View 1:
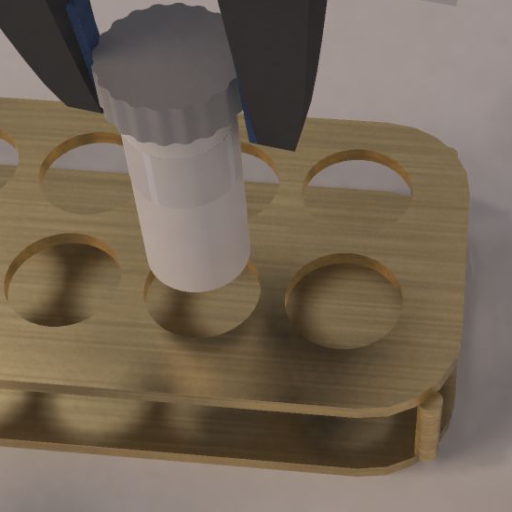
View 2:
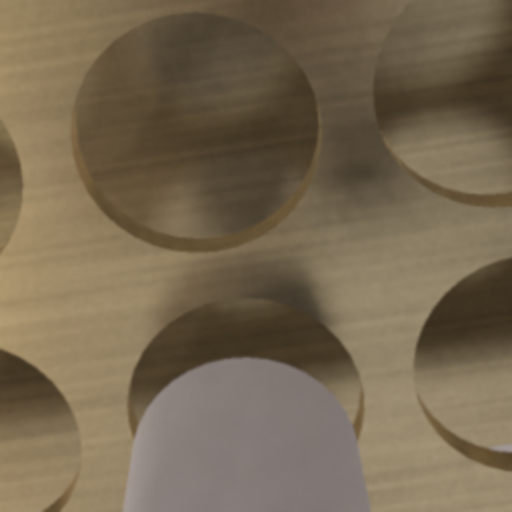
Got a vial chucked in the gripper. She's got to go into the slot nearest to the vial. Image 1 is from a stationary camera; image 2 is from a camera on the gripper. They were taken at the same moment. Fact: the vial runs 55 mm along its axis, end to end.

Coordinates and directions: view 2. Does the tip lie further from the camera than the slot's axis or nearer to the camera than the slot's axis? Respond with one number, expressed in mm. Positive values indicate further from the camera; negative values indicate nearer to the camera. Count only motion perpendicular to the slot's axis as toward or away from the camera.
-2

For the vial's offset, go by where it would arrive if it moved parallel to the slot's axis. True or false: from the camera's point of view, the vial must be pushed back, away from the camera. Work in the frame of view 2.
True
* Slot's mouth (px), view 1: [202, 289]
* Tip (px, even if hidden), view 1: [199, 253]
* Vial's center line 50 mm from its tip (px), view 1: [172, 77]
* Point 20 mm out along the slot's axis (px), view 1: [192, 229]
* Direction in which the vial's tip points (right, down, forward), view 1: [0.01, 0.61, 0.79]
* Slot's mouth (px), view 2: [245, 407]
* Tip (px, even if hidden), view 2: [245, 454]
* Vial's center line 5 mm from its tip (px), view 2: [246, 489]
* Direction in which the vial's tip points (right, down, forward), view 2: [0.01, -0.21, 0.98]
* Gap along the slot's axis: 10 mm
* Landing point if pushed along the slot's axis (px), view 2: [244, 394]
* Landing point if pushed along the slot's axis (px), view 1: [204, 283]

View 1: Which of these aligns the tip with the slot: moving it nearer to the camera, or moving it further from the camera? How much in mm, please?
Nearer, 1 mm

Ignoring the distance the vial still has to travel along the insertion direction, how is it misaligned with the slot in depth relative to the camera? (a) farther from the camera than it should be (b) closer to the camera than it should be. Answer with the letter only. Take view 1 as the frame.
a
